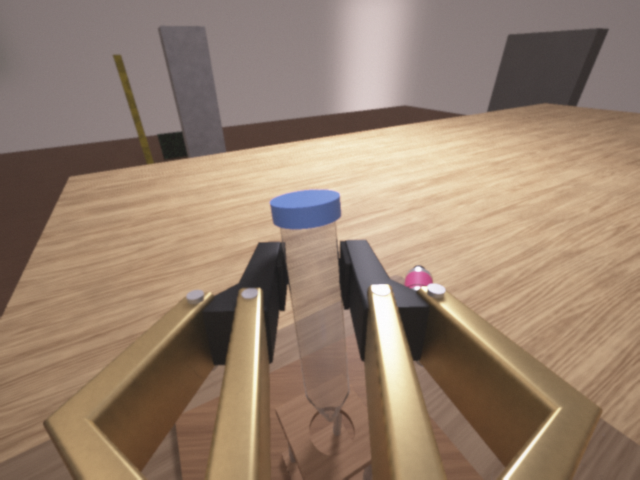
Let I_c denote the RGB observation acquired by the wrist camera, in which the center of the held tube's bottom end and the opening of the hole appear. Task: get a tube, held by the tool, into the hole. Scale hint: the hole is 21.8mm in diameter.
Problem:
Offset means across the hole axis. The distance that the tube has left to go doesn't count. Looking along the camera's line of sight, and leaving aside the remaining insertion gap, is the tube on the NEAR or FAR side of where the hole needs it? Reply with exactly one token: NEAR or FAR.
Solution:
FAR
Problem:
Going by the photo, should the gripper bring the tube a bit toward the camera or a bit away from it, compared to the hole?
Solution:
A bit toward the camera, 5 mm.
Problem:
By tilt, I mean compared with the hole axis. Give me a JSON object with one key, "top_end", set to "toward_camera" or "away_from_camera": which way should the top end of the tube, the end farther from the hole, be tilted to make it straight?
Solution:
{"top_end": "toward_camera"}
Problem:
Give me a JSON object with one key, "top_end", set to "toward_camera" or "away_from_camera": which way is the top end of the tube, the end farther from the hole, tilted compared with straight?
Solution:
{"top_end": "away_from_camera"}
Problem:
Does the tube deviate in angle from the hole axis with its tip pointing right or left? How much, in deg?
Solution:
right, 6°
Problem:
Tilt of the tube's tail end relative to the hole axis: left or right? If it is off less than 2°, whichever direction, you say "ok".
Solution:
left
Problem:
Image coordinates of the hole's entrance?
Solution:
(331, 429)
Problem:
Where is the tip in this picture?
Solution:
(330, 417)
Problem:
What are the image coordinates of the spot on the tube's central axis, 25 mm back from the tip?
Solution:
(325, 378)
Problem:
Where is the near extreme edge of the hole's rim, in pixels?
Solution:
(331, 455)
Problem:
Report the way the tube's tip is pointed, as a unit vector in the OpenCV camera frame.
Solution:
[0.11, 0.93, 0.36]
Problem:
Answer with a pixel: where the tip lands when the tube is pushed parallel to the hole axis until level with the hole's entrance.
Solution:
(330, 419)
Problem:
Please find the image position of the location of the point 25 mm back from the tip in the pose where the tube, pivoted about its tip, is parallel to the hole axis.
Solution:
(331, 387)
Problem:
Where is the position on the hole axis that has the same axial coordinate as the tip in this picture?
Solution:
(331, 427)
